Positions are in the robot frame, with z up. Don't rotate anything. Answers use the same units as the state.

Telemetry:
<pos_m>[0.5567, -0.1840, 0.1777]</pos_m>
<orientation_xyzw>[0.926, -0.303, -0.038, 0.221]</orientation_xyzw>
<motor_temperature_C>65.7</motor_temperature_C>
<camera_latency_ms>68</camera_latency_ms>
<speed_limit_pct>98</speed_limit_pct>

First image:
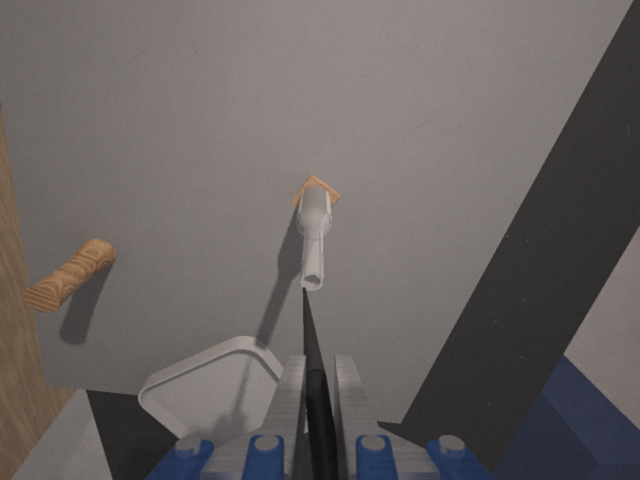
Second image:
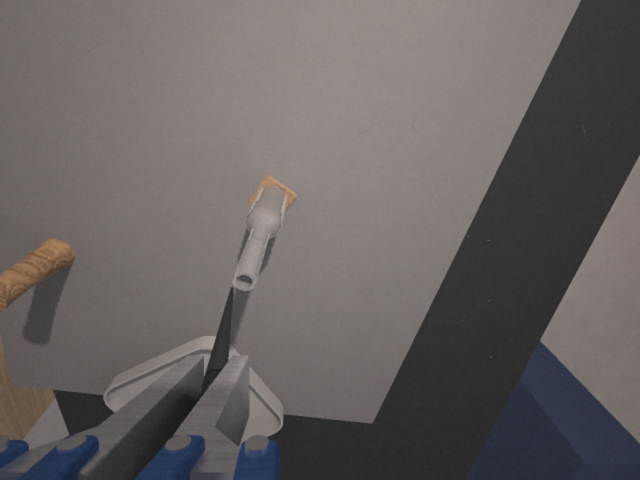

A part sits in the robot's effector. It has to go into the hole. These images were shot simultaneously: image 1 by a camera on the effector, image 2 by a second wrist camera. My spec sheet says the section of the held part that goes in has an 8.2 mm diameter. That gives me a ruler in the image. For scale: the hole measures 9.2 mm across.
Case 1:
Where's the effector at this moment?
[0.5567, -0.1840, 0.1777]
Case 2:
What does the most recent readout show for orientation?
[0.926, -0.303, -0.038, 0.221]
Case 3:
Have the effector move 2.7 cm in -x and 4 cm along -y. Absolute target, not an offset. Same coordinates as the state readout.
[0.5297, -0.2240, 0.1777]
